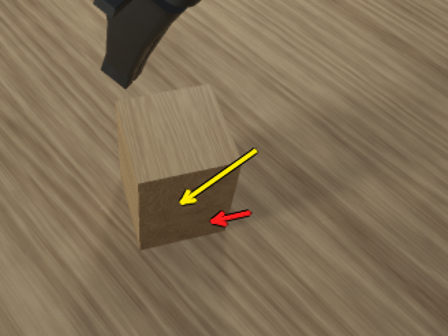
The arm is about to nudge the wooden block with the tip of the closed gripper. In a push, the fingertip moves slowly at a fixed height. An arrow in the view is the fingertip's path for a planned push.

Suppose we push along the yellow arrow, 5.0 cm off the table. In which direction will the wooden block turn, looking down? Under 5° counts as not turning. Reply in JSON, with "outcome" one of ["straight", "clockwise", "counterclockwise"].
{"outcome": "clockwise"}
